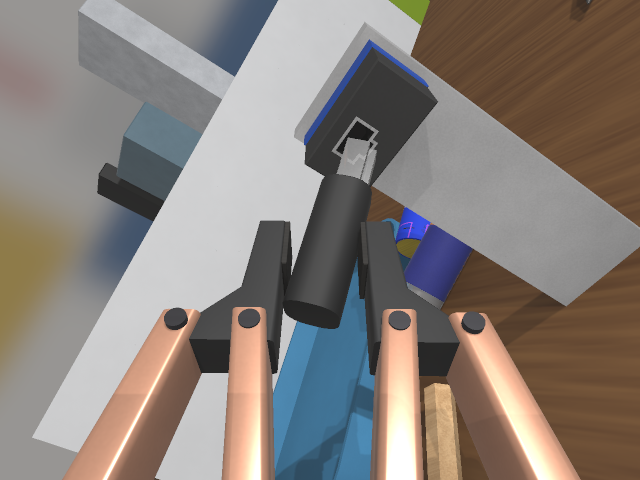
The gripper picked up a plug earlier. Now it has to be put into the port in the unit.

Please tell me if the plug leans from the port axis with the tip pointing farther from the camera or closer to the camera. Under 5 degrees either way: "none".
Closer
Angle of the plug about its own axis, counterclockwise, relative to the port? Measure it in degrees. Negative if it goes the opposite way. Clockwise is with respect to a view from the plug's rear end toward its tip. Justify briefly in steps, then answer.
Across its tip, its midline runs from (344, 149) to (372, 154)
Matched to the port, that would run from (346, 144) to (370, 158)
So it's rolled about 32° counterclockwise
Answer: 32
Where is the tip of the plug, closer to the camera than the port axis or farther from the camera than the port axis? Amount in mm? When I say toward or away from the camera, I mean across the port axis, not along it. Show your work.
Tip at (358, 151), port at (354, 141)
Gap along the axis ≈ 10.3 mm
Pushed straight in, it lands at (356, 139)
Its miss has a component of 1.6 px closer to the camera
Scale that way ≈ 2.97 px/mm
Offset = 1.6 / 2.97 = 0.5 mm
Answer: Closer, 0.5 mm
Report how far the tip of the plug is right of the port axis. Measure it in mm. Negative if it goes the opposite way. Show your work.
Tip at (358, 151), port at (354, 141)
Gap along the axis ≈ 10.3 mm
Pushed straight in, it lands at (356, 139)
Its miss has a component of 1.5 px right
Scale that way ≈ 3.14 px/mm
Offset = 1.5 / 3.14 = 0.5 mm
Answer: 0.5
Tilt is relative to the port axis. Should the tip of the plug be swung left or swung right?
It should be swung left.
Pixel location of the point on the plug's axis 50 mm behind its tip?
(314, 303)
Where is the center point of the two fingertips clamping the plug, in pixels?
(325, 240)
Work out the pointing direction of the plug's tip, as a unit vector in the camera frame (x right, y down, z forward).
[0.26, -0.85, 0.45]
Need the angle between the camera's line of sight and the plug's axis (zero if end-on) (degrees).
52 degrees
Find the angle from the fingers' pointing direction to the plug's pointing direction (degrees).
22 degrees
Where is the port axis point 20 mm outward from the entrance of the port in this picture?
(359, 166)
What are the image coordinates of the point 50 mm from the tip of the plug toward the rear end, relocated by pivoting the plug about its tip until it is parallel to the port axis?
(375, 241)
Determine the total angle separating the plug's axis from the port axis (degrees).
33 degrees
